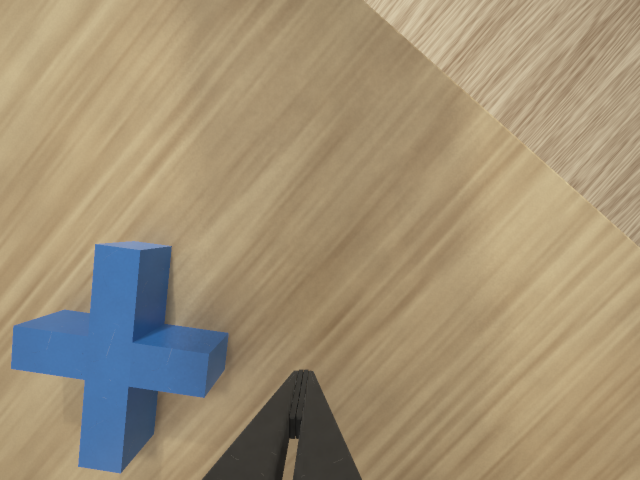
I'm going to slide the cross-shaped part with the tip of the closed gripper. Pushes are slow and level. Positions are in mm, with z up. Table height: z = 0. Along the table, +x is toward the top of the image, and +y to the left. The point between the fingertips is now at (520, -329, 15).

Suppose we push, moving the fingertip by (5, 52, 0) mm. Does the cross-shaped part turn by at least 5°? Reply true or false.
false

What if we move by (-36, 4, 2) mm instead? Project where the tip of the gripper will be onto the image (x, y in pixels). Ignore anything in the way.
(294, 466)

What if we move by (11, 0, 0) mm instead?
(303, 351)

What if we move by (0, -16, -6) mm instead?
(342, 369)
